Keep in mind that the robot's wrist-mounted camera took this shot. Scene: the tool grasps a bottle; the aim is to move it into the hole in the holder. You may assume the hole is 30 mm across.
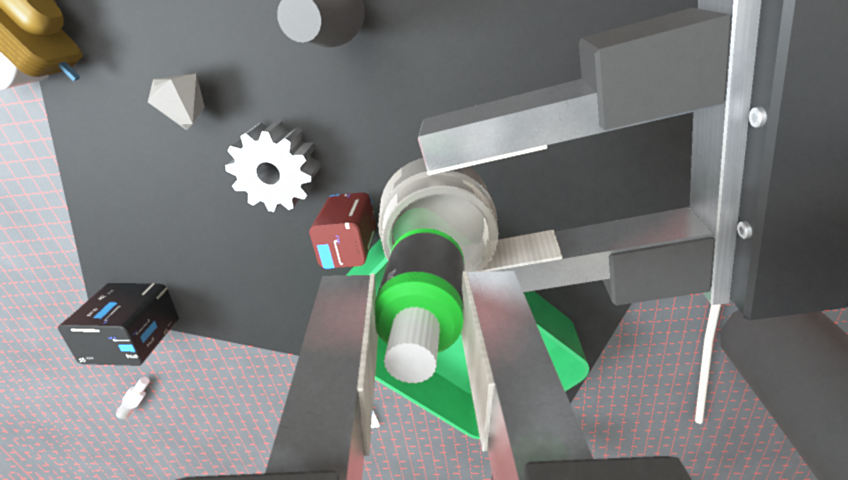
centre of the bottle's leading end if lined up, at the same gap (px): (442, 254)
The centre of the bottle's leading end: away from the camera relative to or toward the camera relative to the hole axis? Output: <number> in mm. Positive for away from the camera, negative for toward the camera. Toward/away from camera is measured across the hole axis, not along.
0
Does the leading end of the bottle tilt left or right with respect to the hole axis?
right
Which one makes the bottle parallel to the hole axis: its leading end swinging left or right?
left
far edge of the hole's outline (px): (445, 280)
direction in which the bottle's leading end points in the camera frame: [0.09, -0.46, 0.88]
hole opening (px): (440, 240)
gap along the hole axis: 8 mm
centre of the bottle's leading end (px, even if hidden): (427, 258)
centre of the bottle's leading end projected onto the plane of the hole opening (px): (426, 244)
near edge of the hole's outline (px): (434, 196)
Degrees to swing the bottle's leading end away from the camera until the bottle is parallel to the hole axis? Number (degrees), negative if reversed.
-2
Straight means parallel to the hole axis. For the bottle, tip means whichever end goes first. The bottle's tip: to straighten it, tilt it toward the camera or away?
Toward, by 2°.
